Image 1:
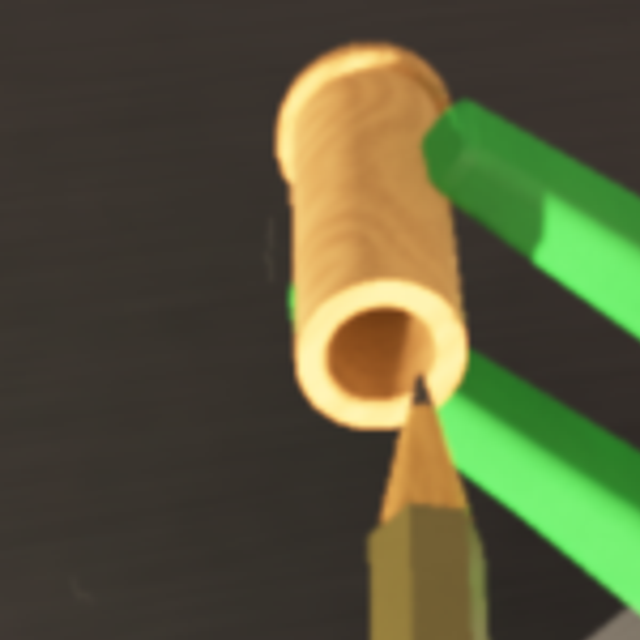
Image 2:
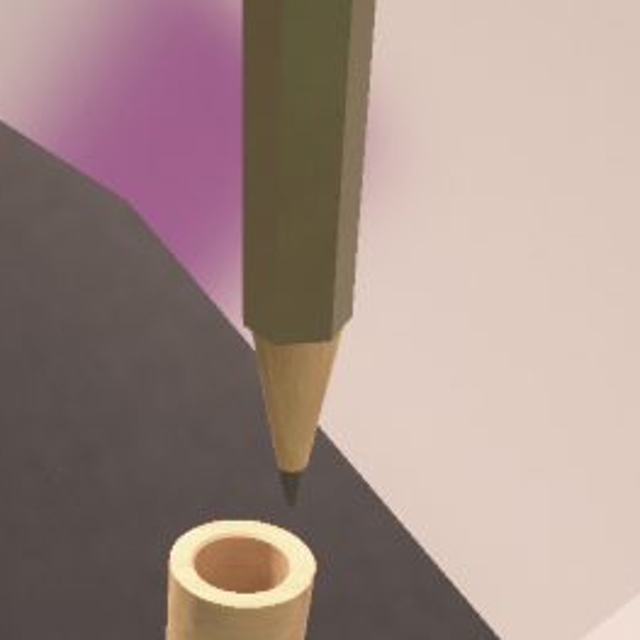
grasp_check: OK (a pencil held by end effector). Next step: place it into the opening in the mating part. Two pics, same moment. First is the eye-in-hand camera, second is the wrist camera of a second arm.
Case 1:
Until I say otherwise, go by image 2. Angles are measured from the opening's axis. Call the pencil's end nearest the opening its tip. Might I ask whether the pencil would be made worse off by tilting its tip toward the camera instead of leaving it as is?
No
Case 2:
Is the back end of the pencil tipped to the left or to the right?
left
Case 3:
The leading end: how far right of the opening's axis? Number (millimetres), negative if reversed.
+4.9
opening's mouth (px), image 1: [381, 357]
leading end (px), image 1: [420, 378]
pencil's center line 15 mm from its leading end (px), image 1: [424, 486]
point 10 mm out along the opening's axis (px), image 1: [385, 418]
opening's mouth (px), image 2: [242, 561]
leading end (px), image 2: [290, 504]
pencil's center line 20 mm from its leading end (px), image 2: [296, 341]
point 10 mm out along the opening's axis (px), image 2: [249, 490]
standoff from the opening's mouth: 8.4 mm
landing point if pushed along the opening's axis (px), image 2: [282, 563]
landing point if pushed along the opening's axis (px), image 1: [416, 327]
